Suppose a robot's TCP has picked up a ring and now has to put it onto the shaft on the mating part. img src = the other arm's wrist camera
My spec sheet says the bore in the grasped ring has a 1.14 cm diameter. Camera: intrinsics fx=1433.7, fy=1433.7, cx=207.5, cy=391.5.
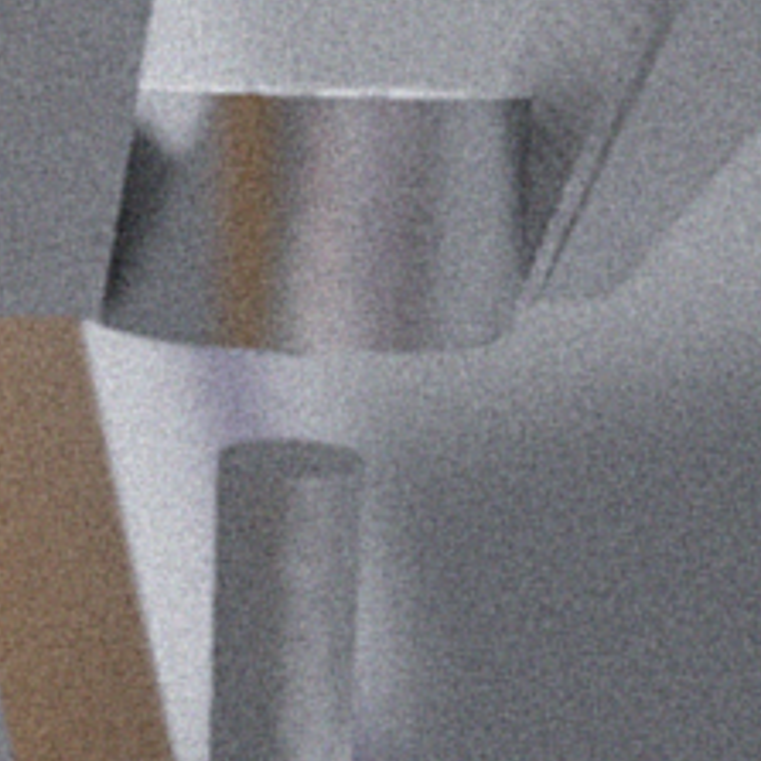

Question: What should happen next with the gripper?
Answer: Move the ring 7.1 mm nearer to the camera. Then guide it straight on.
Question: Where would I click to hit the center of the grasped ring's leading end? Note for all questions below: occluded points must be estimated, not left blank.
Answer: (295, 314)
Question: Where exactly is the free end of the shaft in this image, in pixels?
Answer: (290, 457)
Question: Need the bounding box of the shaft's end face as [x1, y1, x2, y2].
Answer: [216, 438, 365, 478]
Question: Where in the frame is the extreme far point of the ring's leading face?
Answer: (296, 283)
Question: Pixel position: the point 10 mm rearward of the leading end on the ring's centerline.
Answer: (301, 166)
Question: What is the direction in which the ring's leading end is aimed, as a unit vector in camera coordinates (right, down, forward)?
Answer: [-0.03, 0.97, 0.22]
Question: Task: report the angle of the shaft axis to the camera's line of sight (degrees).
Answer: 74.7°
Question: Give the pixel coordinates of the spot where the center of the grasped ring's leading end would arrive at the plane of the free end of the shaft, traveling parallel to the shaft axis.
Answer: (290, 430)
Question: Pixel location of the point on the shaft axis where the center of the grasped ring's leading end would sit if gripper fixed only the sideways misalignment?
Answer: (296, 333)
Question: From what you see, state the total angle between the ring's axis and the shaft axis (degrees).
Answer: 0.0°
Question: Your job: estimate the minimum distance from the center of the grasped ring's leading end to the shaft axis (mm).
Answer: 7.1 mm
